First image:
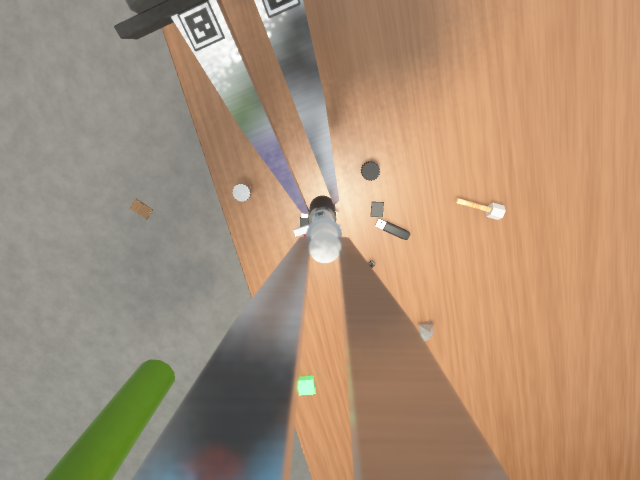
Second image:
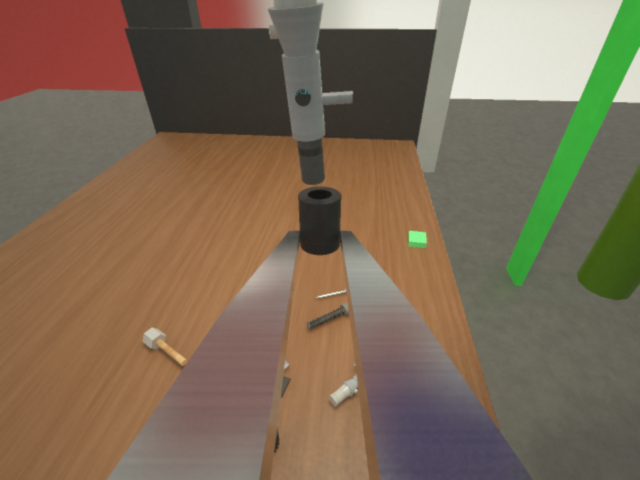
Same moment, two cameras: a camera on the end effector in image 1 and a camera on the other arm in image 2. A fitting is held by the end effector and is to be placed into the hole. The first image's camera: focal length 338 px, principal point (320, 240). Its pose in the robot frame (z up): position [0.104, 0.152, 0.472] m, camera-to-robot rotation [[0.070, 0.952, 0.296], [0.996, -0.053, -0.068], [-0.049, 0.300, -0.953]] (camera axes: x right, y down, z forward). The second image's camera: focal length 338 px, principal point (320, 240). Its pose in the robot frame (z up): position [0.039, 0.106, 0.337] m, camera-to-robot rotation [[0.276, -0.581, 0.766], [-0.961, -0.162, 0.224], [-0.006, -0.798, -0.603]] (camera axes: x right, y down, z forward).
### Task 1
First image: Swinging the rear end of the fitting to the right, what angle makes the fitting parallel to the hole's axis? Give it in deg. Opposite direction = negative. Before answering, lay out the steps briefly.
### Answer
Tip at (322, 214)
50 mm back along its center line: (323, 233)
If it were straight, that would be at (321, 249)
The difference has a component of 2.2 px to the right
At about 2.24 px/mm, that's 2.2 / 2.24 = 1.0 mm
Its rear end leans asin(1.0 / 50) = 1° that way, so its tip points to the left
=> -1
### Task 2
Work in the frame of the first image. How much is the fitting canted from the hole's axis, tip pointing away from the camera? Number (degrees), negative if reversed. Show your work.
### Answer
Tip at (322, 214)
50 mm back along its center line: (323, 233)
If it were straight, that would be at (321, 249)
The difference has a component of 15.4 px nearer to the camera
At about 2.06 px/mm, that's 15.4 / 2.06 = 7.5 mm
Its rear end leans asin(7.5 / 50) = 9° that way, so its tip points further from the camera
=> +9
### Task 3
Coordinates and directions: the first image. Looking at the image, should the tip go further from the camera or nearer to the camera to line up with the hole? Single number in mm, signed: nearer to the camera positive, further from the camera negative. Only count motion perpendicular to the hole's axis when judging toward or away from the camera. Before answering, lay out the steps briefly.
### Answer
The first image: tip at (322, 214), hole at (322, 219)
The second image: tip at (313, 179), hole at (319, 194)
Let g be the gap along the axis, d the offset away from the first image's camera, and s the offset to the right in the first image
s ≈ -0.1 mm
In the first image it looks -3.1 mm out along the axis: 0.33 g + 0.94 d = -3.1
In the second image it looks 5.5 mm out along the axis: 0.92 g + 0.37 d + 0.15 s = 5.5
Solving: g = 8.5 mm, d = -6.3 mm
=> -6.3
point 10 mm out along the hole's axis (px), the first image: (322, 225)
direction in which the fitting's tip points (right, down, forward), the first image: [-0.01, -0.25, 0.97]
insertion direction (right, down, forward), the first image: [0.01, -0.39, 0.92]
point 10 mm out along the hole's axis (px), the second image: (319, 170)
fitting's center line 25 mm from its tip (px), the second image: (306, 112)
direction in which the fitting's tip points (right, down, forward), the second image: [0.08, 0.78, 0.63]
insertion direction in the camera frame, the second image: [0.01, 0.85, 0.52]
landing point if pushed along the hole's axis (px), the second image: (313, 200)
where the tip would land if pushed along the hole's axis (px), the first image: (322, 209)
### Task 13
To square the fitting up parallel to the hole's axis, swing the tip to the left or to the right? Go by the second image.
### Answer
left
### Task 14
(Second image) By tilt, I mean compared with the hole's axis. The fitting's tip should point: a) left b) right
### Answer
a
